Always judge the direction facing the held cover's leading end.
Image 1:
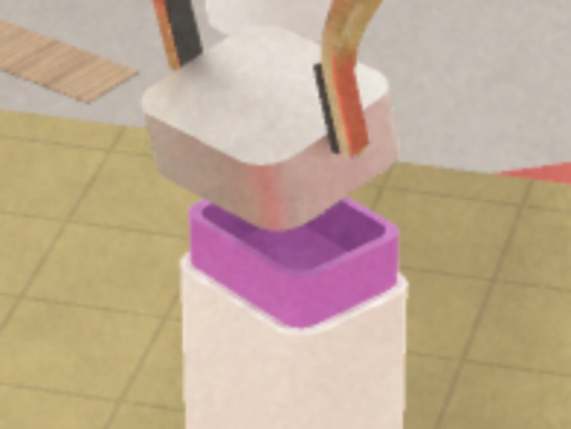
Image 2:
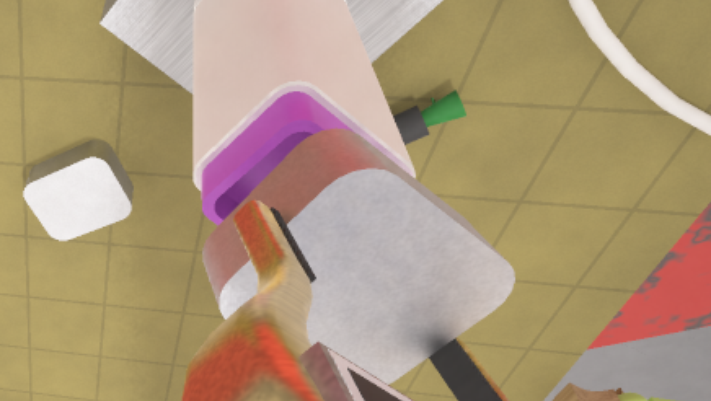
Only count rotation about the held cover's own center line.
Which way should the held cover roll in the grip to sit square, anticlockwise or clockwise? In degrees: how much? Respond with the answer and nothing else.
0°
